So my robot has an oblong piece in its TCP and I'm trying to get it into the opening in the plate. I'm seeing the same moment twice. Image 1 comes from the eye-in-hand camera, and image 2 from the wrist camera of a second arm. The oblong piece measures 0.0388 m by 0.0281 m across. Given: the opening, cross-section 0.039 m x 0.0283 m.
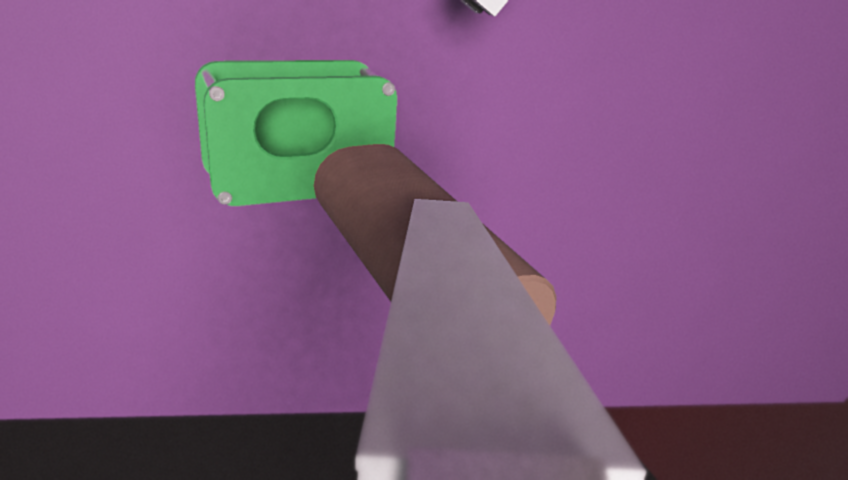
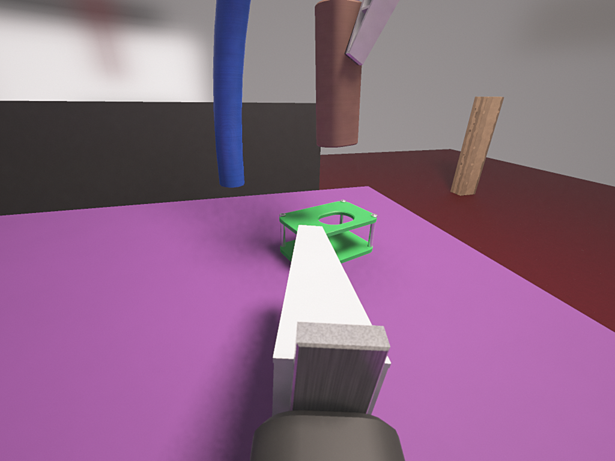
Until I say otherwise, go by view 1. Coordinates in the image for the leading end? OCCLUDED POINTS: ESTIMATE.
(361, 178)

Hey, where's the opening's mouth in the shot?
(297, 129)

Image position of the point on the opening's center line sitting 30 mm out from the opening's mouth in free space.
(313, 149)

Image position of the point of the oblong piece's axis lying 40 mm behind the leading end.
(404, 225)

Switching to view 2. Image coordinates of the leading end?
(337, 144)

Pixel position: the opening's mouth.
(336, 217)

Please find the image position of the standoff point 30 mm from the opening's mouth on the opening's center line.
(338, 189)

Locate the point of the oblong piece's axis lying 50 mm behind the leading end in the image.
(338, 80)

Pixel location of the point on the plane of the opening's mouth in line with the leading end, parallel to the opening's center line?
(332, 219)

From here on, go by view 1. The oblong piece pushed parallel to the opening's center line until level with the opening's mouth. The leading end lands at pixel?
(311, 122)

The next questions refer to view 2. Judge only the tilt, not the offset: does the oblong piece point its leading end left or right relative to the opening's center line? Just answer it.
right

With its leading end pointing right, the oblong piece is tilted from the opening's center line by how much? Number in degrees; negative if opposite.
3

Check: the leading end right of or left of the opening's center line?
left

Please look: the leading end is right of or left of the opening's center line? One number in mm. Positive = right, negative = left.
-4

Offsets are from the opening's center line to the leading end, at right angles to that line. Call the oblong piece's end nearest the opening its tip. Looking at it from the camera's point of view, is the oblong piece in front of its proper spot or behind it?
front

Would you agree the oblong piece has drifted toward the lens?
Yes

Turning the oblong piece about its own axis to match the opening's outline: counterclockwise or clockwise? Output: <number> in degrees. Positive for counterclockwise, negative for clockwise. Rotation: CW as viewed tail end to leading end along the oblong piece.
-1
